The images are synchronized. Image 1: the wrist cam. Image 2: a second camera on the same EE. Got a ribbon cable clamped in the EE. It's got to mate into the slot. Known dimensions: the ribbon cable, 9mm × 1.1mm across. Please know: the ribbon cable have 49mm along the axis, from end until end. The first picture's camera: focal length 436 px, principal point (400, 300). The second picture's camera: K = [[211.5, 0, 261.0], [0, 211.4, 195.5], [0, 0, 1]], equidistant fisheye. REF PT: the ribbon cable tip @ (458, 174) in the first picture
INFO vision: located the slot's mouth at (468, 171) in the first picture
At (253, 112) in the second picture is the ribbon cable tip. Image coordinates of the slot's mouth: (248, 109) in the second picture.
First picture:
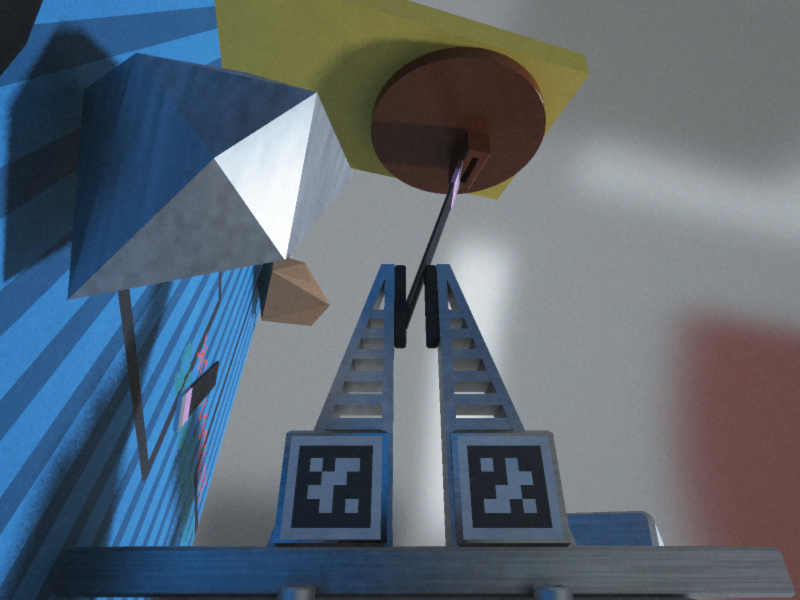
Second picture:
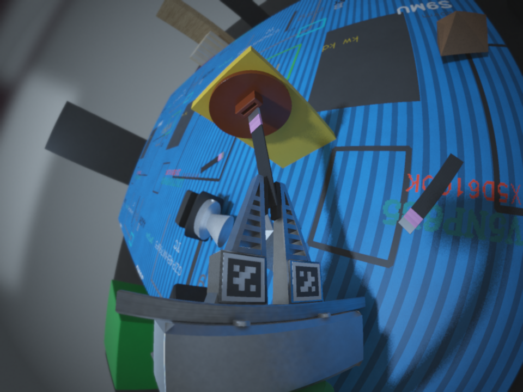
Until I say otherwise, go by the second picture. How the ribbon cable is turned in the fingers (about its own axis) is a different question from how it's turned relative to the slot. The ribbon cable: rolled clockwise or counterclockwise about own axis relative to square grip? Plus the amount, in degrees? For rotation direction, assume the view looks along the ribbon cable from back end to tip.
1° clockwise
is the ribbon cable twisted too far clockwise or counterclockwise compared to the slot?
counterclockwise
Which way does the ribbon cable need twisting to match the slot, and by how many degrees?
Clockwise, 16°
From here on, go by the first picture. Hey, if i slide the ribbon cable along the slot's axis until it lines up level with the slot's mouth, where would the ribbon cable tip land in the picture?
(458, 171)
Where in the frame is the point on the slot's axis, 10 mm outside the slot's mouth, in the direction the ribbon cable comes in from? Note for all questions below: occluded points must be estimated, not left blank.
(469, 200)
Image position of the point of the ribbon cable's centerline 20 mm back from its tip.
(441, 222)
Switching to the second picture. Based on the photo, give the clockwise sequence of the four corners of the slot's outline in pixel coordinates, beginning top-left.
(241, 113), (254, 102), (257, 104), (243, 115)
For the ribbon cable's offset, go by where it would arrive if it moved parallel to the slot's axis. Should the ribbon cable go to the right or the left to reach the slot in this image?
The left
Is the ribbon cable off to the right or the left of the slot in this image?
The right
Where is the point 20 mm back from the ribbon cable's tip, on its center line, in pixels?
(260, 147)
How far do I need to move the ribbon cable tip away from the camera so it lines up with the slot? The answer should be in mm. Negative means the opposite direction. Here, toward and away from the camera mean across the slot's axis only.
-1.3
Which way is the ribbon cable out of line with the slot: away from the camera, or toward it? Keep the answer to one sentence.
It is out of line away from the camera.
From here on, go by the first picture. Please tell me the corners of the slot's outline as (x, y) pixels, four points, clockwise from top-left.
(472, 157), (479, 159), (464, 183), (458, 182)
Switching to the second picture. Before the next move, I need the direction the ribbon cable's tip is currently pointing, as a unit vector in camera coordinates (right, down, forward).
[-0.17, -0.96, 0.21]
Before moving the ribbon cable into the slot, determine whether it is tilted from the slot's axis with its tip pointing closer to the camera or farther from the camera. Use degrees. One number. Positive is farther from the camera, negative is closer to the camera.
-18
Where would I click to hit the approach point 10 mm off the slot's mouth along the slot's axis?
(249, 121)
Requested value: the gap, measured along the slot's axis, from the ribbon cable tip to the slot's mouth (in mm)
1.1
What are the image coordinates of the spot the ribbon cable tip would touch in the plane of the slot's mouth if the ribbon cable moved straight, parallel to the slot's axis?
(253, 111)
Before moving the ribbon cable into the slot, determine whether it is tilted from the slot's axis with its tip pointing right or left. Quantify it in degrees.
6° left
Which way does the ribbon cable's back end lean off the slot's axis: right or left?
Right
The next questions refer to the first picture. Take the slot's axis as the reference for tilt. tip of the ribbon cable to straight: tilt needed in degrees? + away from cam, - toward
-14°
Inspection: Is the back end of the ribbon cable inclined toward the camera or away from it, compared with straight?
The back end is inclined 14° toward the camera.
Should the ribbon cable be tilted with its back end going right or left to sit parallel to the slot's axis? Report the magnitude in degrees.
13° right
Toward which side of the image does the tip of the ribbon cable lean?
Right
